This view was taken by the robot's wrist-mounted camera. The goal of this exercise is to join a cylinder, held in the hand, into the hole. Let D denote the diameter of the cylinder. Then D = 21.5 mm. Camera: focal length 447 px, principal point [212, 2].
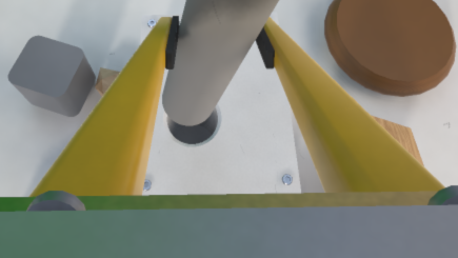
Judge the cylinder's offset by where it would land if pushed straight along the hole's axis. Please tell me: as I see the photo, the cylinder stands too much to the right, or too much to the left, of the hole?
Too much to the left

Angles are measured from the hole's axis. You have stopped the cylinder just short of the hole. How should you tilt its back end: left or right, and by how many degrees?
Left, 9°

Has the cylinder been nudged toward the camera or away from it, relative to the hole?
Toward it

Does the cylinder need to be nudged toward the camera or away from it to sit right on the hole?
Away from it

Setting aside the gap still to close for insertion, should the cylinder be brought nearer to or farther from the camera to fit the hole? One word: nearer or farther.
farther

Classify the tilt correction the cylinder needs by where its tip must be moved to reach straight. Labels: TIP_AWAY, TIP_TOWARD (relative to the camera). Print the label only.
TIP_TOWARD

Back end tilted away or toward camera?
toward

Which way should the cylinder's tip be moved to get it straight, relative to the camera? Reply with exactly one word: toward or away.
toward
